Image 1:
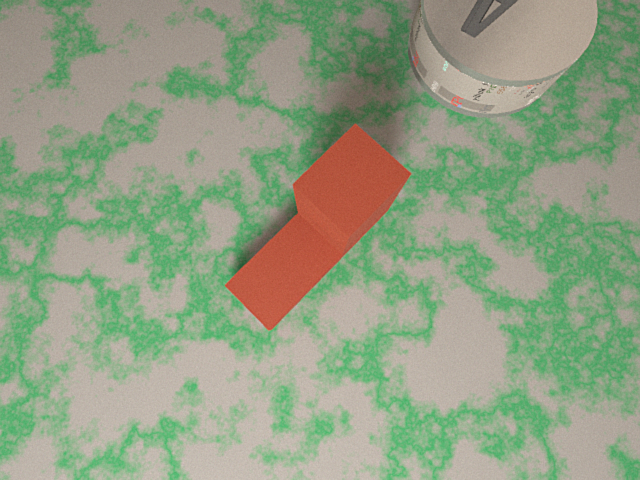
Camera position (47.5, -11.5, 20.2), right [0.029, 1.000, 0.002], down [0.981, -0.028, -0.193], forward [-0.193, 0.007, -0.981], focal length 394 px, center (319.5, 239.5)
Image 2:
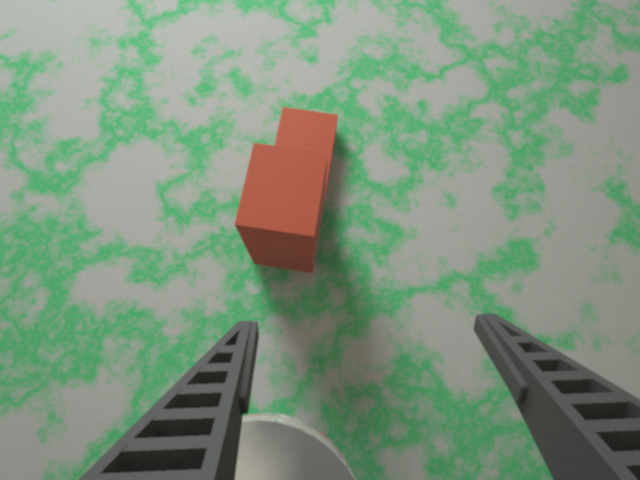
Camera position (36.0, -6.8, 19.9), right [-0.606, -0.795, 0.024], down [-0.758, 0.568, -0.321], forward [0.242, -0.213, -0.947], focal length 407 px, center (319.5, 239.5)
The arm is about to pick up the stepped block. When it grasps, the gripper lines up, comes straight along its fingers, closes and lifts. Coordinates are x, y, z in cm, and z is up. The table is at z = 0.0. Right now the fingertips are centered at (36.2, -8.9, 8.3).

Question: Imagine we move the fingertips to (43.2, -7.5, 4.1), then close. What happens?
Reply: A finger hits the stepped block on the way in.

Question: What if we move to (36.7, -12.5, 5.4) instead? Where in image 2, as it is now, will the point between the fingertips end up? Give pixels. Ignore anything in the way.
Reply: (422, 264)

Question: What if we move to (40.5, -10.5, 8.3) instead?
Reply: (321, 184)

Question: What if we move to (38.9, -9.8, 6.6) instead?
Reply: (330, 249)

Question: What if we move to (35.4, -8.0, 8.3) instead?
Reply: (359, 367)

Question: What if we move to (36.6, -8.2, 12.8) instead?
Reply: (354, 298)

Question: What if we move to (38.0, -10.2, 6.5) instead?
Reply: (356, 265)

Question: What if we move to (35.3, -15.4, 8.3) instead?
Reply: (547, 219)

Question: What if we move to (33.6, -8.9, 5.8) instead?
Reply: (408, 399)
